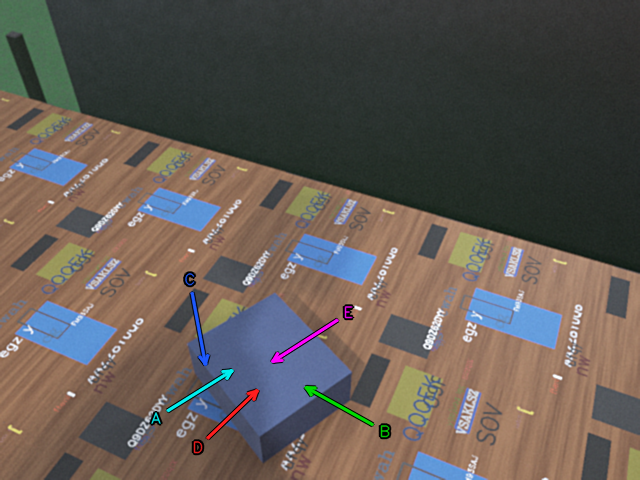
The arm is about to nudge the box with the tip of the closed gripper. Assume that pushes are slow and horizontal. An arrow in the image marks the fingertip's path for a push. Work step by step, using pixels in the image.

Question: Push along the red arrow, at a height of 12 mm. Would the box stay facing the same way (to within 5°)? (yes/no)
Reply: Center of mass: [269, 372]
Path: [207, 437] to [256, 391]
The line of the push goes through the center of mass.
That leaves almost no lever to turn it.
Answer: yes
